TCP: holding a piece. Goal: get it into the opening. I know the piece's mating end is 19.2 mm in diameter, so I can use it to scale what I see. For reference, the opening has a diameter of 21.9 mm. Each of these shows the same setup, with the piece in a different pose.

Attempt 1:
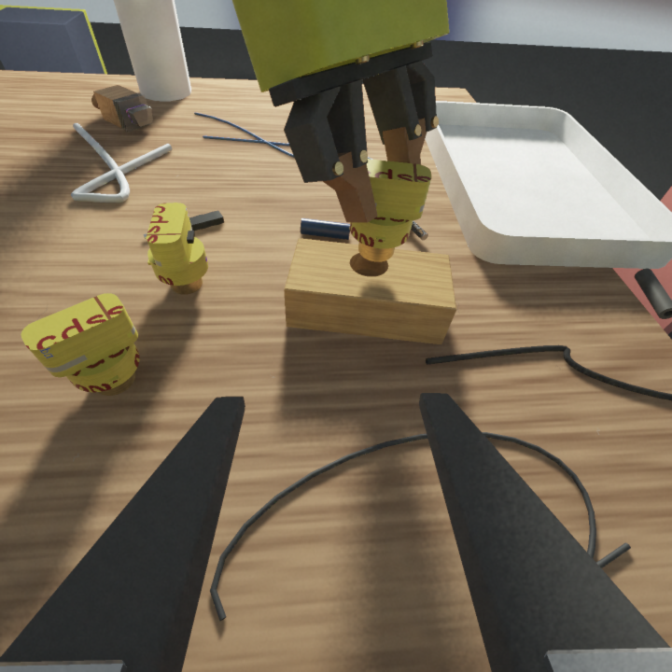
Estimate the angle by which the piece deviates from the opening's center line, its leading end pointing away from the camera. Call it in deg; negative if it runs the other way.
0

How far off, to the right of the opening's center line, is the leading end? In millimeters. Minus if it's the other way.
2
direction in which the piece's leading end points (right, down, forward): [-0.06, 0.64, 0.77]

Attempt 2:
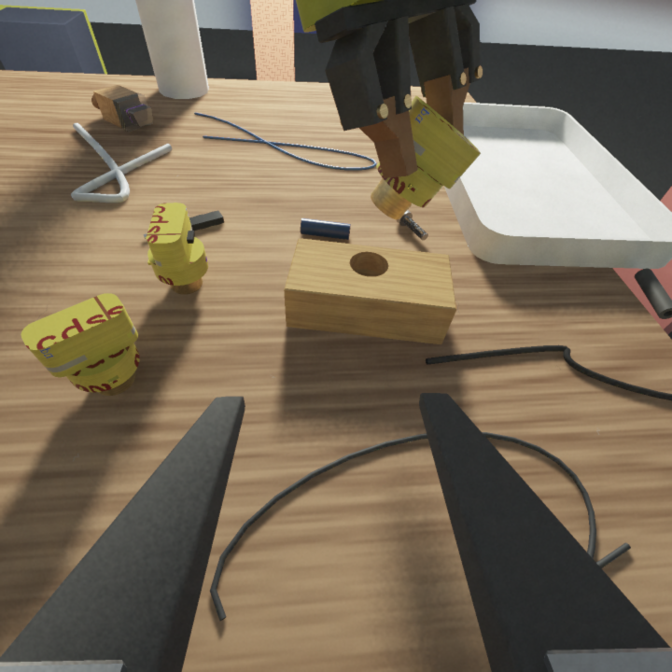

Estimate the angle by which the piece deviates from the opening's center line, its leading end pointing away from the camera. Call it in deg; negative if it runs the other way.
-11

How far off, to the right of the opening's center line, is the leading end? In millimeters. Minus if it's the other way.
3
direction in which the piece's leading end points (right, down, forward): [-0.55, 0.59, 0.59]

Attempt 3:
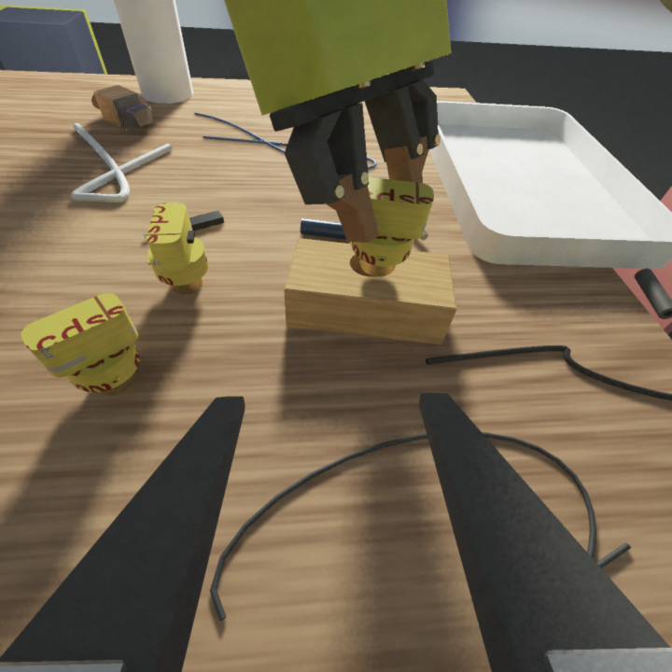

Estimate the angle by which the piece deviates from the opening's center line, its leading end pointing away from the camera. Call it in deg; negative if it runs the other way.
3

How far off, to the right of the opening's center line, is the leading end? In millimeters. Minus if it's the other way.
5
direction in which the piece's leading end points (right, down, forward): [-0.06, 0.59, 0.81]

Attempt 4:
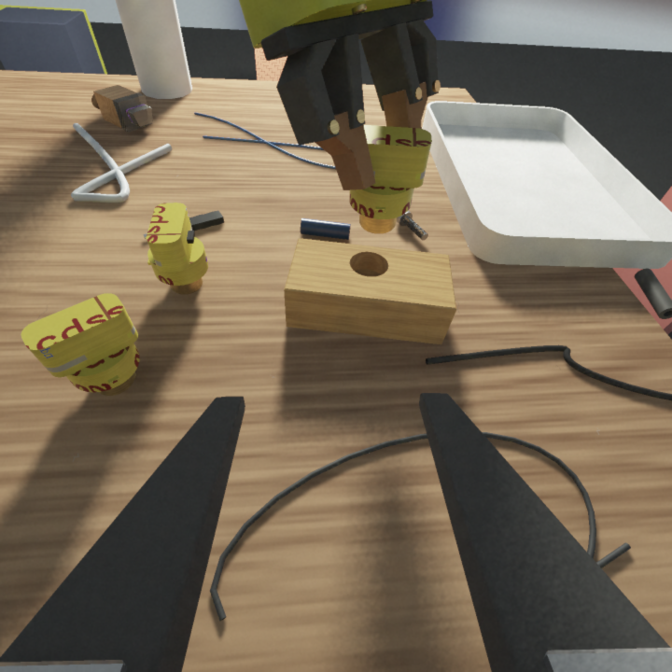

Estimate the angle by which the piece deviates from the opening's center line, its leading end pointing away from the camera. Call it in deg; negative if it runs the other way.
3

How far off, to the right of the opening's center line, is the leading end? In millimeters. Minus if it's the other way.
1
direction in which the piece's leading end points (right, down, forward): [-0.01, 0.60, 0.80]

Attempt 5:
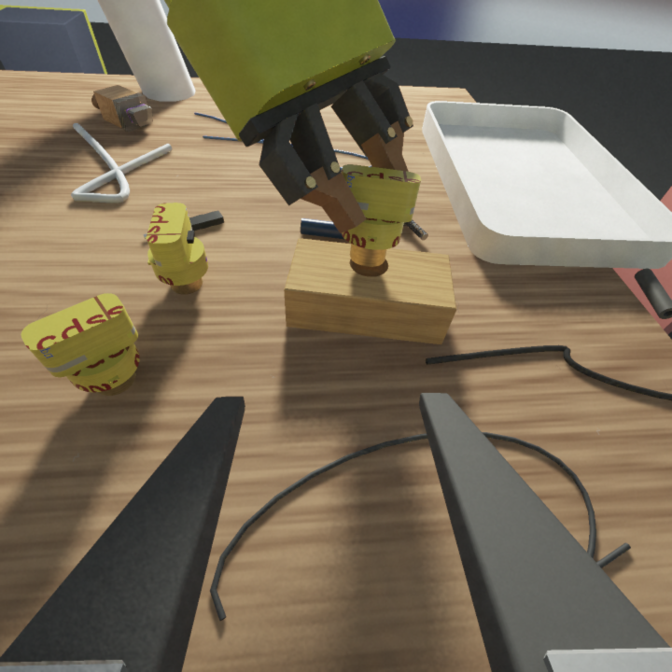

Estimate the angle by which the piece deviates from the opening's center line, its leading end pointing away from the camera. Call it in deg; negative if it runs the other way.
-10

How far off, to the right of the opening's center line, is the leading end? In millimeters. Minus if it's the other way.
-2
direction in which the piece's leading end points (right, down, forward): [-0.10, 0.76, 0.64]

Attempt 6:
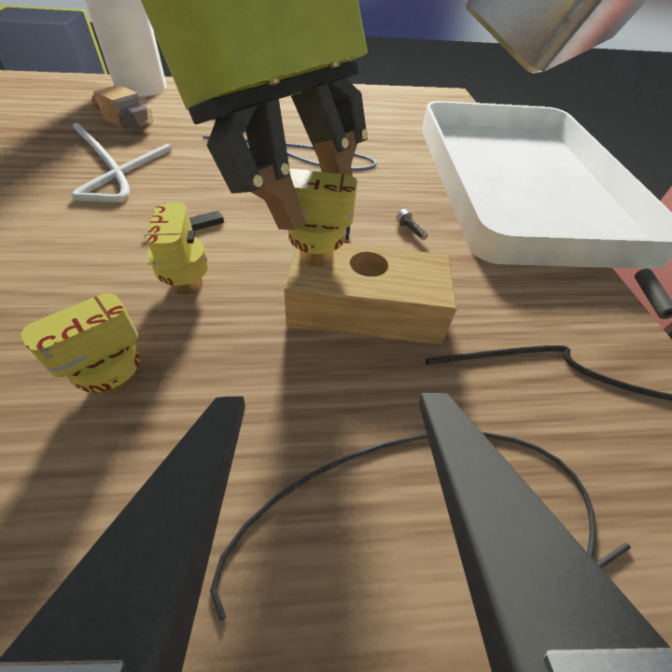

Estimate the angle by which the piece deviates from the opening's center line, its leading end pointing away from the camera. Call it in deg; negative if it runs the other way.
0

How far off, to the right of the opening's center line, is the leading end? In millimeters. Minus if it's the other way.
-30
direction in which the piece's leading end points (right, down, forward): [-0.05, 0.63, 0.77]
